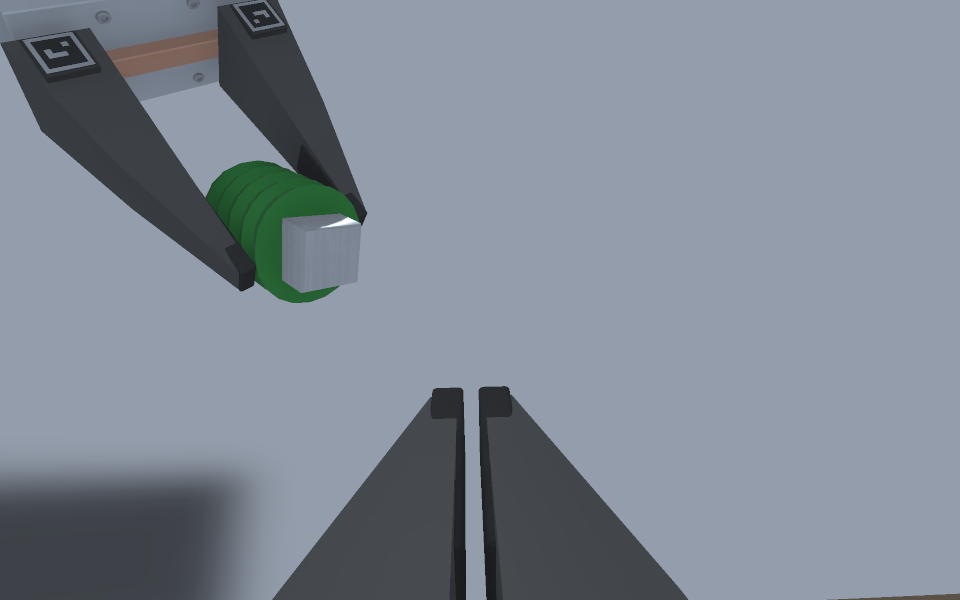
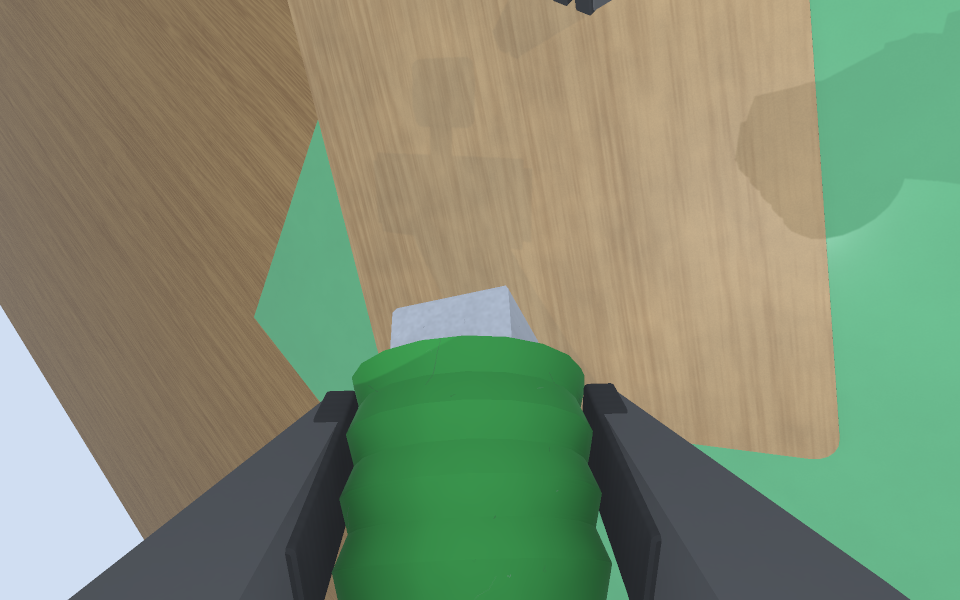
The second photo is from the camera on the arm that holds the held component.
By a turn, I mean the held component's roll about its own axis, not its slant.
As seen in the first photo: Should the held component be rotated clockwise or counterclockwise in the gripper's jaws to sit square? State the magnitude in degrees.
counterclockwise, 19°

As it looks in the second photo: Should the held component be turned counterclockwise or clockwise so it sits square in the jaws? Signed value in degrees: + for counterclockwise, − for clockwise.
-19

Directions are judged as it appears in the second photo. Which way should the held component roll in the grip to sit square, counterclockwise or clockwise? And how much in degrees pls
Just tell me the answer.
clockwise, 19°
